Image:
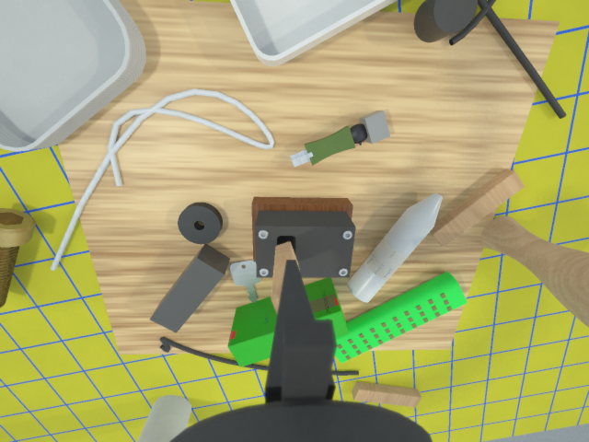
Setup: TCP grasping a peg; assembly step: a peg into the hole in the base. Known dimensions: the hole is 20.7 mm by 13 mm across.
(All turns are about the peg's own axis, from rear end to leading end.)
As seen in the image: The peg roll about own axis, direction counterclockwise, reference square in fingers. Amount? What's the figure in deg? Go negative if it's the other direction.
20.5
